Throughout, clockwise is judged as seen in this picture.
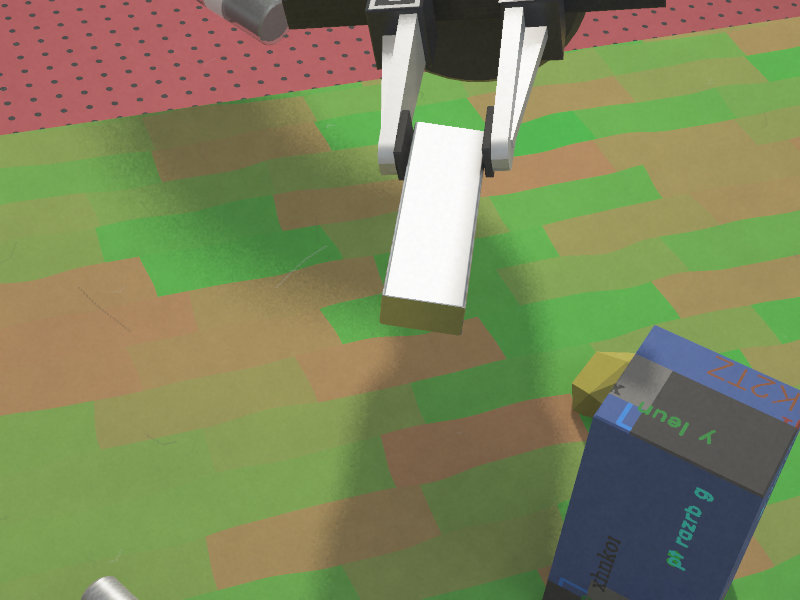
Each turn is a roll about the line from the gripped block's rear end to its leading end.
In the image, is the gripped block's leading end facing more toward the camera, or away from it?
toward
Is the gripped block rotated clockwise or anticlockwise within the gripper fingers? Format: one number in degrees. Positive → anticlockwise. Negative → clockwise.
-13.5
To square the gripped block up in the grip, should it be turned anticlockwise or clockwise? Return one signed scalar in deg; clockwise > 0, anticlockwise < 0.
-13.5
